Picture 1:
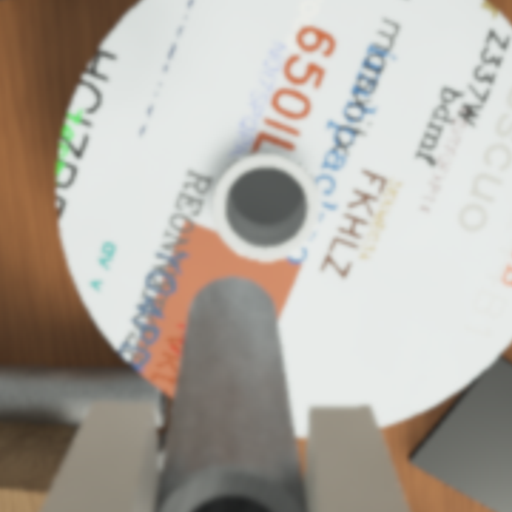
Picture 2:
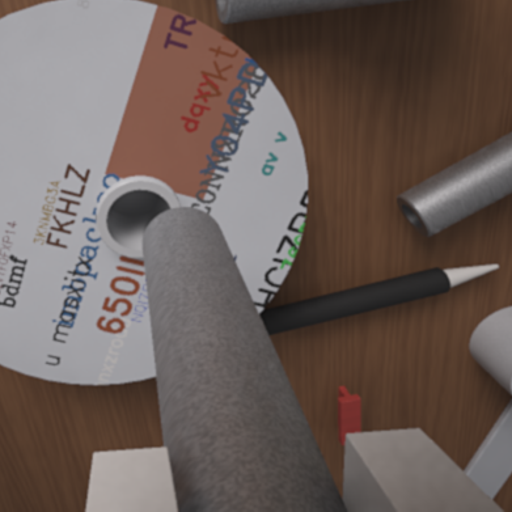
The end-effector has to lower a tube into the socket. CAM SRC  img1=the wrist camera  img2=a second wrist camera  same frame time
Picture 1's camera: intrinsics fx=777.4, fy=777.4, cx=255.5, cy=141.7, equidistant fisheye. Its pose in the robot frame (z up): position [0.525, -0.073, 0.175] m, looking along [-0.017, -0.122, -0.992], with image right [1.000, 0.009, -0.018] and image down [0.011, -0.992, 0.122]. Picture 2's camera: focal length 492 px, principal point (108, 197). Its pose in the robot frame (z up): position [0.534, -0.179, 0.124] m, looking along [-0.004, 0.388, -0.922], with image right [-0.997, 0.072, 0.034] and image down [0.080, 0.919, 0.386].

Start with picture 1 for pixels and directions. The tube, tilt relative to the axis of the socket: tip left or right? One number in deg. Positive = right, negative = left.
-3
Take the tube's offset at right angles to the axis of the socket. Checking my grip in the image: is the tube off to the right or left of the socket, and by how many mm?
Left, 6.4 mm
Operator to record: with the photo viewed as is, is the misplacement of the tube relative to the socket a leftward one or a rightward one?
Leftward
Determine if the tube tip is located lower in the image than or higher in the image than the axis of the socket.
lower
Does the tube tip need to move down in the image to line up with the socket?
no
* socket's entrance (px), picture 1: (266, 207)
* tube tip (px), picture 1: (232, 319)
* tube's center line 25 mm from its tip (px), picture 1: (232, 369)
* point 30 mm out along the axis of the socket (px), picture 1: (265, 236)
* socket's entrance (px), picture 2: (139, 220)
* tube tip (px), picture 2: (182, 243)
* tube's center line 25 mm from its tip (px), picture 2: (200, 311)
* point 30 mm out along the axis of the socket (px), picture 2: (150, 270)
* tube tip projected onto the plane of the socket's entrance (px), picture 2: (158, 177)
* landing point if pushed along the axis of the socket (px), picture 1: (240, 261)
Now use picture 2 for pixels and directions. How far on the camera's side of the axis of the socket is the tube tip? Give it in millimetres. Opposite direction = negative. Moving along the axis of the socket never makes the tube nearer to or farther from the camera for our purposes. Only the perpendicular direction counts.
12.3
